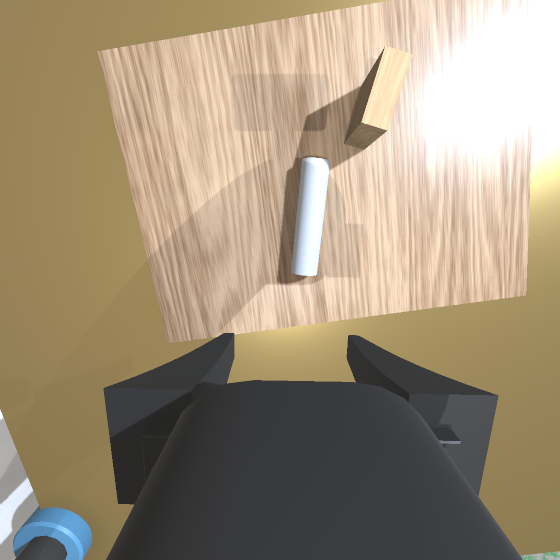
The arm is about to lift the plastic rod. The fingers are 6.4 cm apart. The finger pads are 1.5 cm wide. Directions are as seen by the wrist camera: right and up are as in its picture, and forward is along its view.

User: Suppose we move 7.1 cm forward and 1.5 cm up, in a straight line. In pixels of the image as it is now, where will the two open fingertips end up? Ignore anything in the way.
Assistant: (248, 305) and (327, 307)

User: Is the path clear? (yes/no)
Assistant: yes

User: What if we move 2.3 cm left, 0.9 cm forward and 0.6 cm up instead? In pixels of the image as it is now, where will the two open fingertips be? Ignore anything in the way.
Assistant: (198, 331) and (305, 333)

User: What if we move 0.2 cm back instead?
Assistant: (234, 345) and (348, 347)

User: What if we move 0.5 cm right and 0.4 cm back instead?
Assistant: (241, 346) and (357, 348)

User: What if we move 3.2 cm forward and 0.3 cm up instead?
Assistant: (242, 329) and (336, 331)
